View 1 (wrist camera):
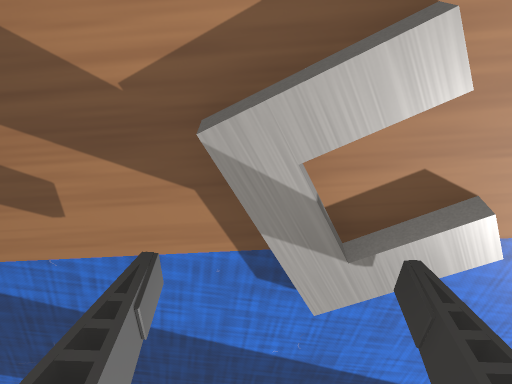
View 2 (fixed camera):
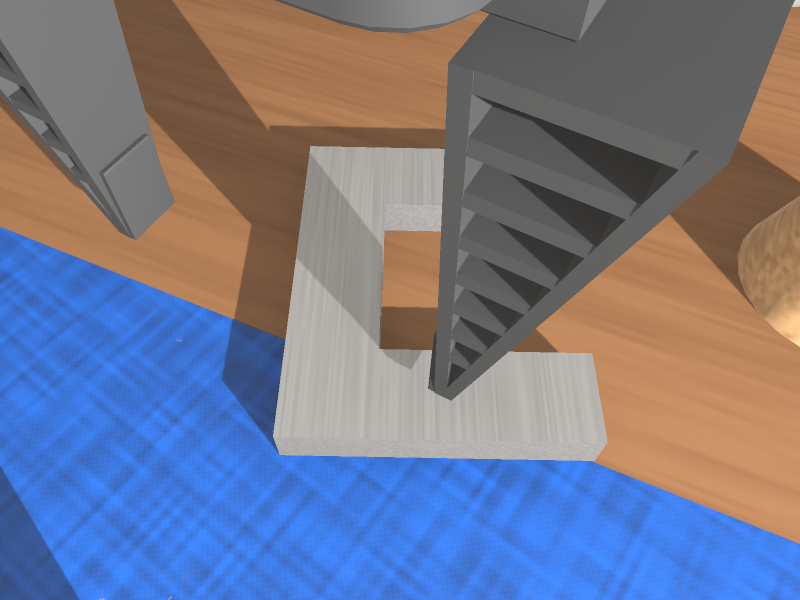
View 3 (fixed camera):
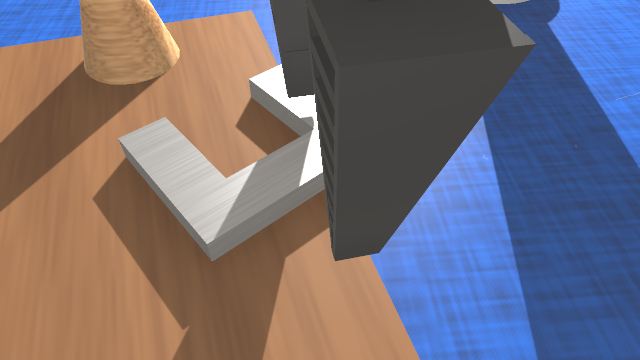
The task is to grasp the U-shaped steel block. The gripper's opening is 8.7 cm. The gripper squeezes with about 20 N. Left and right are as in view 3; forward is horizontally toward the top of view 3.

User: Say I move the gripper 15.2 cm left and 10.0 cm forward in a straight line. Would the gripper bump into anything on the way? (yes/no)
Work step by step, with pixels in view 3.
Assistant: Path of the gripper's tip: [324, 158] to [55, 34]
Height above the table: 1.8 cm to 1.8 cm
After 9.1 cm, a finger hits the cone at [155, 37].
Answer: yes
